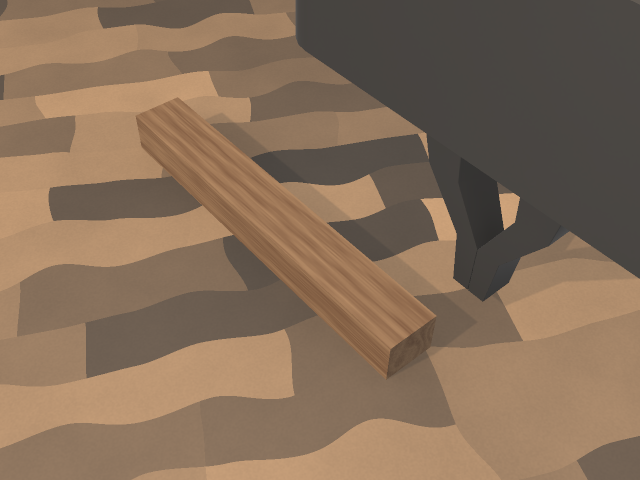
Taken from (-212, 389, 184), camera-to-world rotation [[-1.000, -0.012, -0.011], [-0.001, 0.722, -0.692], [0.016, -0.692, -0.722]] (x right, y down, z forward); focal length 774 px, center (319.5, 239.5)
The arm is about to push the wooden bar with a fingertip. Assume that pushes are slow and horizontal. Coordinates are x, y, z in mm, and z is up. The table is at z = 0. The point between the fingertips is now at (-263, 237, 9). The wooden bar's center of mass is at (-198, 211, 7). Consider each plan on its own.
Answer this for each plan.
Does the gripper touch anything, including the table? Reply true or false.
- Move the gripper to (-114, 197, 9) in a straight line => true
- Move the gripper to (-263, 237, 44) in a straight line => false
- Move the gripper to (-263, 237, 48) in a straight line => false
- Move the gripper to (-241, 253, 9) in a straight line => true
